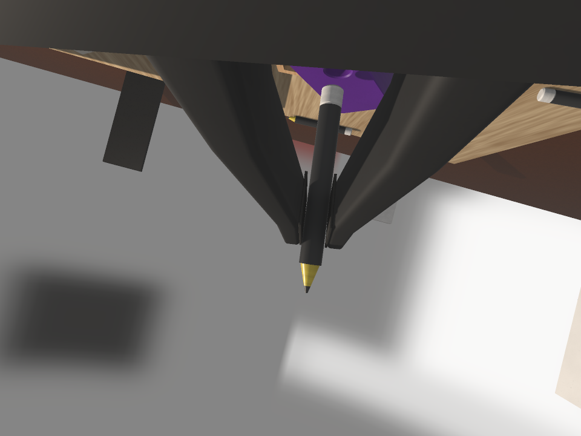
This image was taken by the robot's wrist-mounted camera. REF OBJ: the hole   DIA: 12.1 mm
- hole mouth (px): (337, 71)
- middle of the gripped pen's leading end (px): (333, 88)
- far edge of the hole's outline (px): (337, 77)
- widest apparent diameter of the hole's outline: 27 px
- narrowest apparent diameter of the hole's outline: 14 px
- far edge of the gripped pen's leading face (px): (332, 92)
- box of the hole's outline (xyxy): [324, 63, 351, 77]
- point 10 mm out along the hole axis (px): (335, 92)
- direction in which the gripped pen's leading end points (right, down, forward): [0.13, -0.99, 0.08]
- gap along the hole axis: 6.8 mm
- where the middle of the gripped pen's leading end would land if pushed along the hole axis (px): (334, 74)
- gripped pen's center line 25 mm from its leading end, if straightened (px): (327, 140)
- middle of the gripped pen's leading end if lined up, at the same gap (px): (336, 85)
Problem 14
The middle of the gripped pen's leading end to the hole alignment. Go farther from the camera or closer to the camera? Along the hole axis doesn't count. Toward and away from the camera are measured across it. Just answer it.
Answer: closer
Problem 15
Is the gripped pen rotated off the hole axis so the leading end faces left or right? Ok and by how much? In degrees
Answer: 1° right
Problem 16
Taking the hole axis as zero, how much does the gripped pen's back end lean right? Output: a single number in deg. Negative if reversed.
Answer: -1
